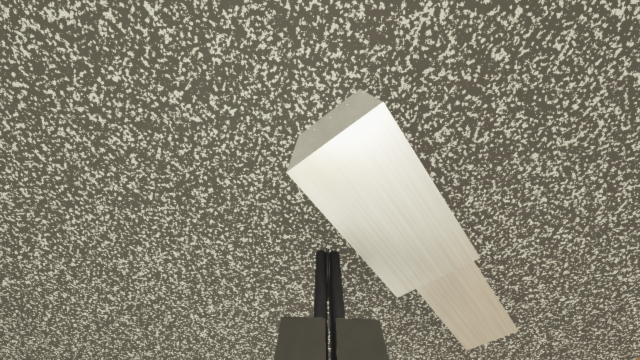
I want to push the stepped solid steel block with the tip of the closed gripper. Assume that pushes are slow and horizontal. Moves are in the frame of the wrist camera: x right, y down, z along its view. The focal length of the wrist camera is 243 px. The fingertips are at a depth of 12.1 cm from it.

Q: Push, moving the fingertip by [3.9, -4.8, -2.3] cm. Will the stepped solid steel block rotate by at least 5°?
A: Yes
